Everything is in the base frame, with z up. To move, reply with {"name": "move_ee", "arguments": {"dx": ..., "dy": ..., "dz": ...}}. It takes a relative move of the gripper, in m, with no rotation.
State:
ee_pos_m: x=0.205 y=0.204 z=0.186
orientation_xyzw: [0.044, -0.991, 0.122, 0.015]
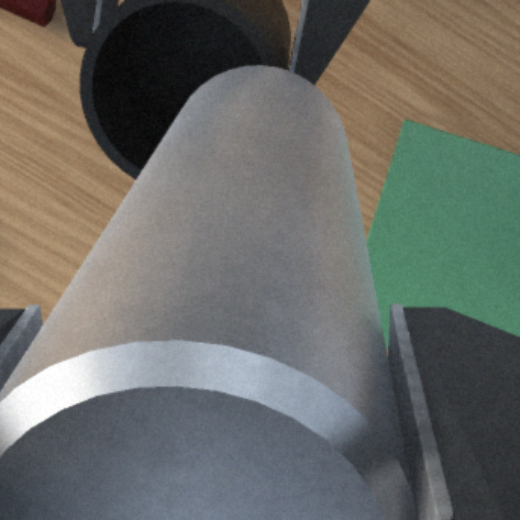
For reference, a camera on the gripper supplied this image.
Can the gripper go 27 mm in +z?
{"name": "move_ee", "arguments": {"dx": 0.000, "dy": 0.000, "dz": 0.027}}
